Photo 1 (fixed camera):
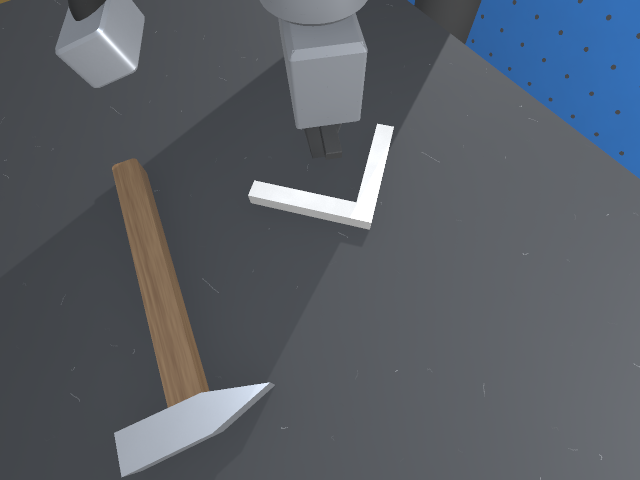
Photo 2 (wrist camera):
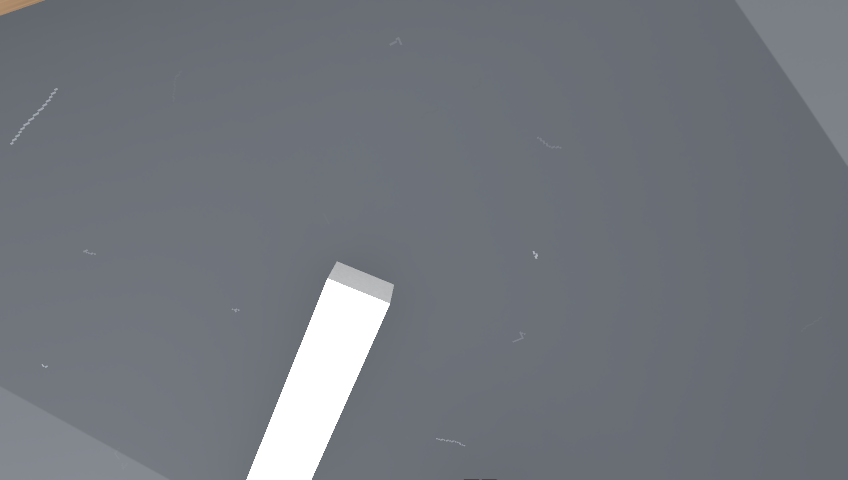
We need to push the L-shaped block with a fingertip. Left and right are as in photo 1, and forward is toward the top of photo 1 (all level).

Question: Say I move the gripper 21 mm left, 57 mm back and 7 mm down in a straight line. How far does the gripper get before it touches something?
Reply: About 34 mm
